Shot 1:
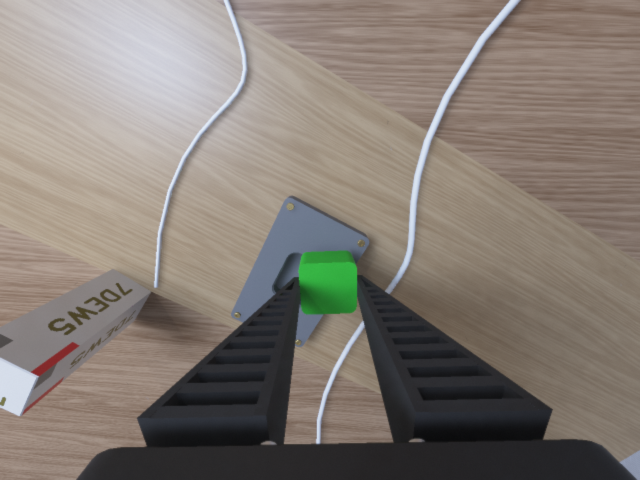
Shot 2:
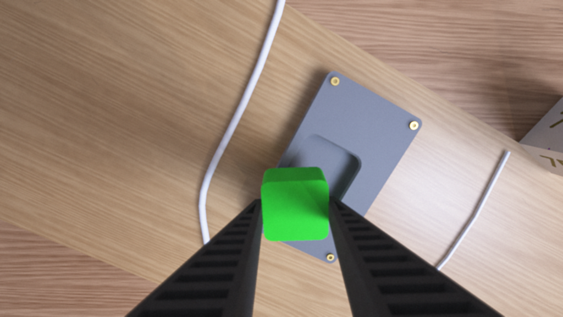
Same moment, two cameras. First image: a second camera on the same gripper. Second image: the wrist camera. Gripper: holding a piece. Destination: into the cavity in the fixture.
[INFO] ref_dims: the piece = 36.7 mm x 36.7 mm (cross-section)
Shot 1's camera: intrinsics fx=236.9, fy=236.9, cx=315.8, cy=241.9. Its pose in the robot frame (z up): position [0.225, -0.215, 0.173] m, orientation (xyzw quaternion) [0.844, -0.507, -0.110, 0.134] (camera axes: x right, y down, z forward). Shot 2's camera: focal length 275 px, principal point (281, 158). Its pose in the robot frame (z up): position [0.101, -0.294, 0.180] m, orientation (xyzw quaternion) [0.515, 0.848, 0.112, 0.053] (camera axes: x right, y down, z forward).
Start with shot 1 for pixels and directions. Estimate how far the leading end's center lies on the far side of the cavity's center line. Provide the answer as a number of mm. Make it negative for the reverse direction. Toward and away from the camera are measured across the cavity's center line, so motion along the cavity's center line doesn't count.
-13.4

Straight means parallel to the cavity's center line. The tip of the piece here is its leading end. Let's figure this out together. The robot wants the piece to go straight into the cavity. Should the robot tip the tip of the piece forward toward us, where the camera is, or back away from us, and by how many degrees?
Forward toward us, 3.1 degrees.

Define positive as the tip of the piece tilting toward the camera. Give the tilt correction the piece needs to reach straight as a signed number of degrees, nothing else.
3.1

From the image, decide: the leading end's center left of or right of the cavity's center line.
right

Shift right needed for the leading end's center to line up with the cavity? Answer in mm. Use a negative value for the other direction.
-16.6

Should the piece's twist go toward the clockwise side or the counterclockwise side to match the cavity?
clockwise

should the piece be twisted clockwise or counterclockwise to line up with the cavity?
clockwise
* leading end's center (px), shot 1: (327, 274)
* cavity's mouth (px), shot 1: (304, 283)
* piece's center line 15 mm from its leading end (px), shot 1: (327, 284)
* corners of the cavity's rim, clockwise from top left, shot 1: (292, 250), (339, 274), (315, 312), (270, 291)
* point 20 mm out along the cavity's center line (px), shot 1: (301, 297)
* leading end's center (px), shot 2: (294, 194)
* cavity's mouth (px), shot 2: (321, 173)
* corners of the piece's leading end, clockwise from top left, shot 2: (263, 168), (323, 166), (323, 219), (266, 221)
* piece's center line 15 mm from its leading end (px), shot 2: (294, 205)
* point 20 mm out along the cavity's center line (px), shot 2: (326, 183)
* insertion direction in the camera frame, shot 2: [-0.03, -0.24, 0.97]
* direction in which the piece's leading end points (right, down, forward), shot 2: [0.01, -0.29, 0.96]
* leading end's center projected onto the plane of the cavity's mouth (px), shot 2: (293, 190)
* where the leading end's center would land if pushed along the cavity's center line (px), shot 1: (327, 270)
